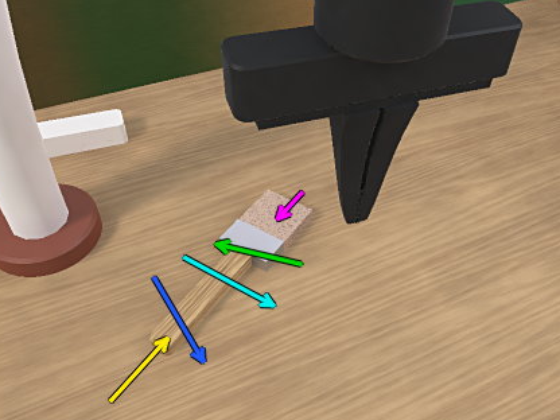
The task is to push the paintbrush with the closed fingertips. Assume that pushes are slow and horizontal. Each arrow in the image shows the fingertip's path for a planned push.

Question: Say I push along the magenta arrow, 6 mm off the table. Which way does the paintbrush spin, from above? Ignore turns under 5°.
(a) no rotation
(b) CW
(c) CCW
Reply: a
